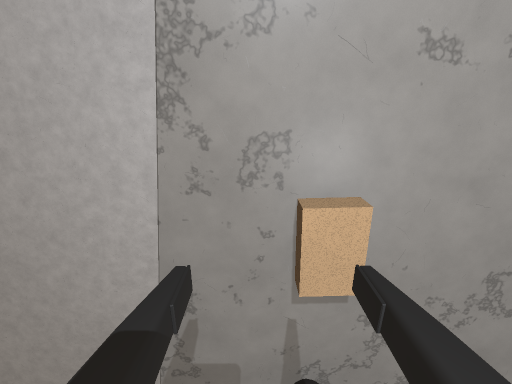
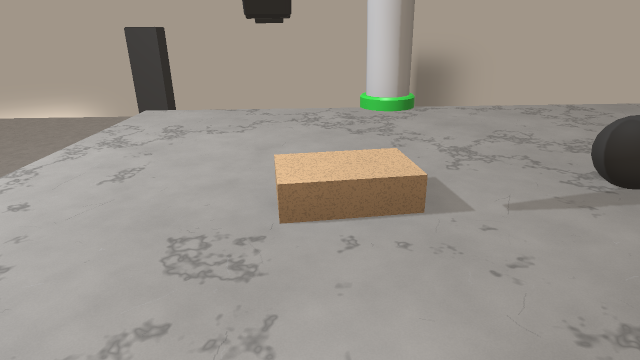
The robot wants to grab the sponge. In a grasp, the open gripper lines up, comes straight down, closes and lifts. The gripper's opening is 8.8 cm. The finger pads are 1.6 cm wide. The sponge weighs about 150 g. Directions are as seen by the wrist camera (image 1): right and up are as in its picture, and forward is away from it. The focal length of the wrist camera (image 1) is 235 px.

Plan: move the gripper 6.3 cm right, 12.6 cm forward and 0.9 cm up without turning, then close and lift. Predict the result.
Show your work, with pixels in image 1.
Open fingertips: (282, 226) and (363, 226)
Their height above the table: 0.4 cm
Way in: clear.
The fingers overlap it by 2.5 cm from their tips.
Width at the pads: 6.6 cm
Once gripped, the pads press on it head-on.
Weight: about 150 g
Center of mass: (329, 247), 1.9 cm horizontally from the middle of where it's gripped
The pads can hold that.
Answer: It's held firmly, and lifts cleanly.
